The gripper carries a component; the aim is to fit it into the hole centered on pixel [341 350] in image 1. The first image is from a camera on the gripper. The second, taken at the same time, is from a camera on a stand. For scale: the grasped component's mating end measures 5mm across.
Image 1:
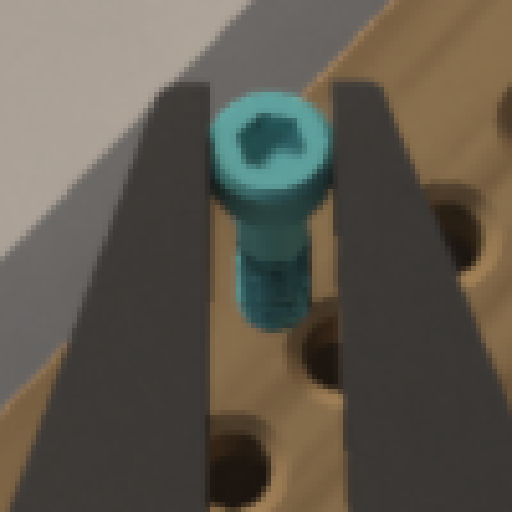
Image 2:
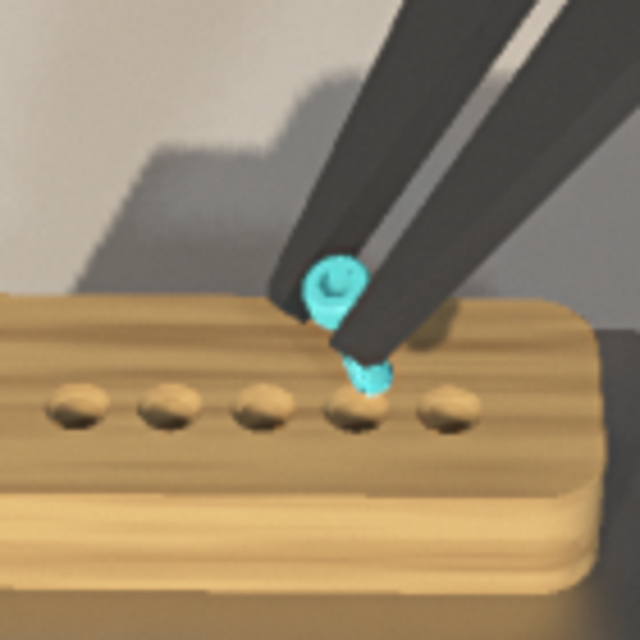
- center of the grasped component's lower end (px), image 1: (274, 301)
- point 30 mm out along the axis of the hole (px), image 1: (344, 259)
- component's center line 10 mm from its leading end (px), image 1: (272, 224)
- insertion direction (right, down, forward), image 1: [0.00, 0.32, 0.95]
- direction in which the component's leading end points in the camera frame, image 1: [0.00, 0.59, 0.81]
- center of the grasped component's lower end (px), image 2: (373, 377)
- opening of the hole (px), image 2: (356, 409)
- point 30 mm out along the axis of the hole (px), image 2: (359, 221)
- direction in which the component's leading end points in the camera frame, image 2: [0.24, 0.54, 0.81]
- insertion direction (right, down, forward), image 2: [0.01, 0.71, 0.70]
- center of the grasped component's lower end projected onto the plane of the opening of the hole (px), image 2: (372, 436)
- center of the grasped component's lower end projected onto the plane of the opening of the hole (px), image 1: (276, 328)

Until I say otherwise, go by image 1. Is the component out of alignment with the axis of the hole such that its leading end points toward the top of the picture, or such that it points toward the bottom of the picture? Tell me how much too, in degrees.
17° down

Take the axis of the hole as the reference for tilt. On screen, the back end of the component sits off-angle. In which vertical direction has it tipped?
Up

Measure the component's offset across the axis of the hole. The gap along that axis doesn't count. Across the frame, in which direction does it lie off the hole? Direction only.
left

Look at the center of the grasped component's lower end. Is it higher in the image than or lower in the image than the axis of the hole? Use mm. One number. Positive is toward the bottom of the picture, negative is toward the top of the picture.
-2

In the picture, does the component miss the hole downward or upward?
It misses upward in the picture.
